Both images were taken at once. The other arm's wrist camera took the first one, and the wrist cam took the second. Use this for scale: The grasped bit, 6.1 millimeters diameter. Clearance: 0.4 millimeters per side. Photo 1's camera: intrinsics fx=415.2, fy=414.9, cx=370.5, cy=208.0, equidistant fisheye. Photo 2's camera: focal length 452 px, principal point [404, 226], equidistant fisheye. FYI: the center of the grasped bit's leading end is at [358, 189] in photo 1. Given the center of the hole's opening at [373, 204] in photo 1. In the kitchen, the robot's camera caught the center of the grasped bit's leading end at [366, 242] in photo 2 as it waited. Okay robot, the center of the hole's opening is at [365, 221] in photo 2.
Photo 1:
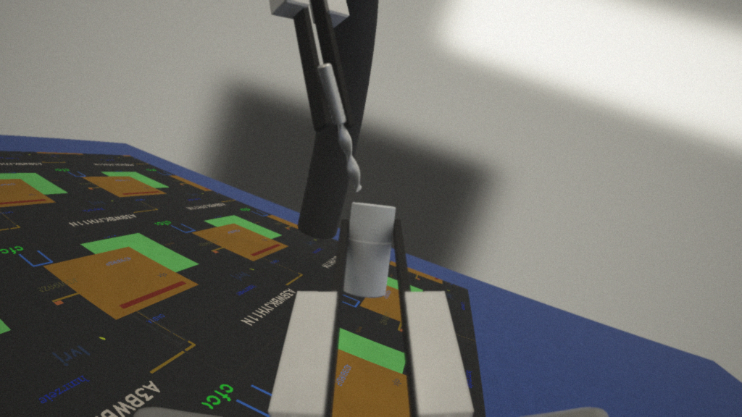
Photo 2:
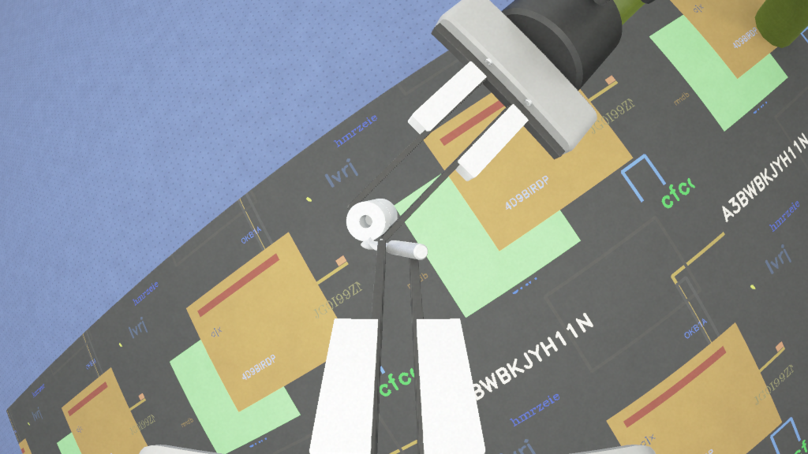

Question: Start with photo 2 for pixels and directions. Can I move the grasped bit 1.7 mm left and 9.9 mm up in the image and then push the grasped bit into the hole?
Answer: No. Swing the grasped bit's tail end 32.3 degrees left and 4.0 degrees down in the image, pivoting on its leading end. Then make that move, and guide it straight in.
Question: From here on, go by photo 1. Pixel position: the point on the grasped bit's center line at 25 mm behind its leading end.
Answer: [344, 141]
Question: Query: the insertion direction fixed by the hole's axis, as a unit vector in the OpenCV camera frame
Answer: [-0.11, 0.99, 0.03]
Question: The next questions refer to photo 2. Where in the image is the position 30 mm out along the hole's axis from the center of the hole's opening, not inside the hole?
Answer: [350, 227]
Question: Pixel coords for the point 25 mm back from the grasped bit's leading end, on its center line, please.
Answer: [385, 245]
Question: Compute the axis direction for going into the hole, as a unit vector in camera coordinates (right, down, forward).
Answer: [0.14, -0.10, 0.99]
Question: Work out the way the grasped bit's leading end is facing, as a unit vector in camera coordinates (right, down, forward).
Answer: [-0.42, -0.02, 0.91]
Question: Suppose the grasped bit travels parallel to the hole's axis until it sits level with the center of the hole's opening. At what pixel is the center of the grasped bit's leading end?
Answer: [368, 241]
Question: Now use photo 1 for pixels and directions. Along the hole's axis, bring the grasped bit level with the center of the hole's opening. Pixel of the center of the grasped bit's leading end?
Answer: [356, 202]
